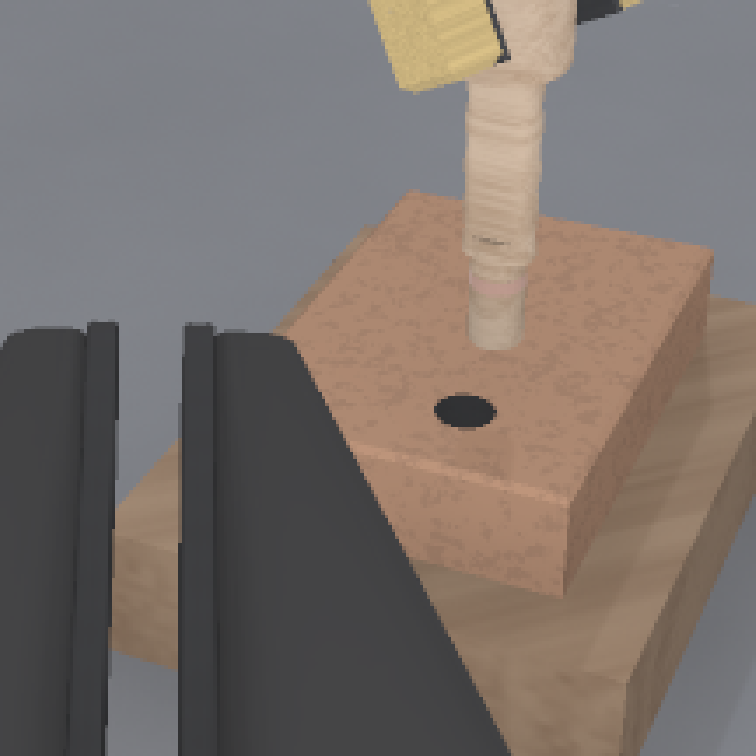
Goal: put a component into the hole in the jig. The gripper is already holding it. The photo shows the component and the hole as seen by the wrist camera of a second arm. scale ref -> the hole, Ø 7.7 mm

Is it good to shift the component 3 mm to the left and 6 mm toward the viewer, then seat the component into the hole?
No. Tilt the component's back end 5 deg away from the viewer, pivoting on its tip. Then make that move, and slide it straight in.
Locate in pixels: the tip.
(495, 334)
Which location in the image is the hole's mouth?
(465, 411)
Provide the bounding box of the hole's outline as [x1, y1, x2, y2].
[434, 394, 496, 428]
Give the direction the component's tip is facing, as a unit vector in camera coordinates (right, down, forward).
[0.06, 0.81, 0.58]
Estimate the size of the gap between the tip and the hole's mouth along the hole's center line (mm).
8 mm
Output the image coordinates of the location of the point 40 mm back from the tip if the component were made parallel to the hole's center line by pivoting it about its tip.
(510, 39)
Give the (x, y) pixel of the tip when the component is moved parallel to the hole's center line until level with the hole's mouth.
(492, 388)
